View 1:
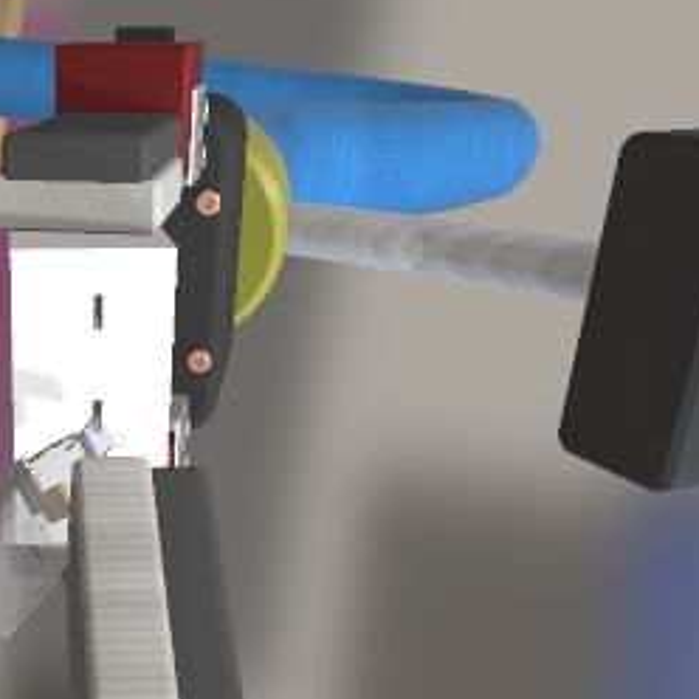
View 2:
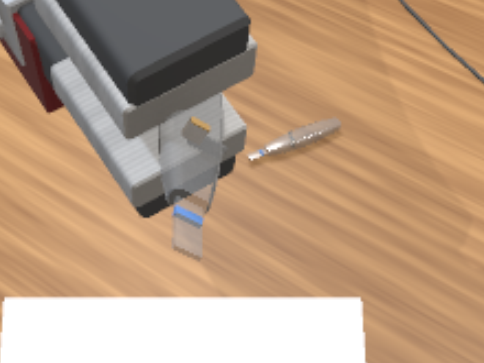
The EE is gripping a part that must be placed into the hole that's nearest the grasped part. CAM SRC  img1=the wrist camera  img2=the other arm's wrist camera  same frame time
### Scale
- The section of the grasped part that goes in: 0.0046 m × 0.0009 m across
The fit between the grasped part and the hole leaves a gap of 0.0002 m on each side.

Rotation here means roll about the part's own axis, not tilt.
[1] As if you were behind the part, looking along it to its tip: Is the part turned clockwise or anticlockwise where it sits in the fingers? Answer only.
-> anticlockwise

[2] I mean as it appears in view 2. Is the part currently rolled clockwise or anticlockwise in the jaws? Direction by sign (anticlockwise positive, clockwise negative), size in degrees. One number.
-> -30

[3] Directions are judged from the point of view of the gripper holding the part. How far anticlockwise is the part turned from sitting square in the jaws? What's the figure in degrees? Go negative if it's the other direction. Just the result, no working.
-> 30

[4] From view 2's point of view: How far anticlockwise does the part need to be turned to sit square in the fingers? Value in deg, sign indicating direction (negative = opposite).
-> 30
